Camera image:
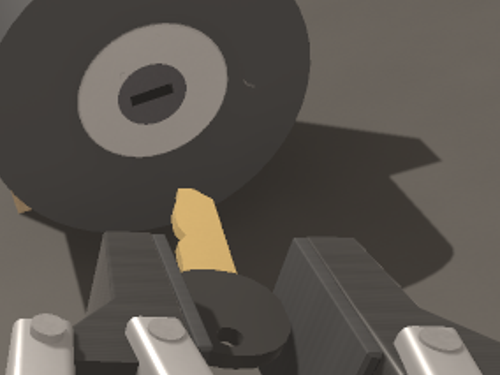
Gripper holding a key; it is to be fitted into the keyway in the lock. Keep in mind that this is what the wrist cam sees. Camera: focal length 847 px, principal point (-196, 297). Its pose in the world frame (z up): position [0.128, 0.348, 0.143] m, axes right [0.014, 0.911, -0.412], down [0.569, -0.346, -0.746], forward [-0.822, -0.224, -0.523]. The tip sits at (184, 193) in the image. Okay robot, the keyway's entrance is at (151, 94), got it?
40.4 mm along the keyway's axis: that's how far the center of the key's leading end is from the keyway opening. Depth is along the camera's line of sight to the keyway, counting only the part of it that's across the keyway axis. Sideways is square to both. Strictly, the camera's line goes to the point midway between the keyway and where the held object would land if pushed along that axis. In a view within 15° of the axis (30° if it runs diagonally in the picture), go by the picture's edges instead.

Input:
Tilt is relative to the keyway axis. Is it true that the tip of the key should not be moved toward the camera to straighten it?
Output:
Yes

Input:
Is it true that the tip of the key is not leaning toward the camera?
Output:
No

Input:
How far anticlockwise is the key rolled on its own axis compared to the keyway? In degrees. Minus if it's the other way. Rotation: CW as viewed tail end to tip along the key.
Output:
-23

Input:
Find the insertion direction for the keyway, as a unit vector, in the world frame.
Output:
[-0.99, 0.12, 0.00]

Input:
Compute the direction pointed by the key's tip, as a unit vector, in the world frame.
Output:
[-0.97, 0.21, 0.08]

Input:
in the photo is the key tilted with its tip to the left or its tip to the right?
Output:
right

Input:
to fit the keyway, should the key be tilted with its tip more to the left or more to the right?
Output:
left

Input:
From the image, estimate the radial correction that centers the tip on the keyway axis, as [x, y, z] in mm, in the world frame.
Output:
[0.4, 3.0, 0.6]

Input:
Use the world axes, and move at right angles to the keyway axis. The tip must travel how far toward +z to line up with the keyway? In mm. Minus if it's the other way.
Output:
1

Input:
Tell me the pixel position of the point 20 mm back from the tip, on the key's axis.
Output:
(204, 262)

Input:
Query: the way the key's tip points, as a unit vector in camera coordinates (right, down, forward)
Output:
[0.15, -0.69, 0.71]

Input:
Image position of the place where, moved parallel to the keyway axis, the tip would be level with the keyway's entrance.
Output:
(138, 101)
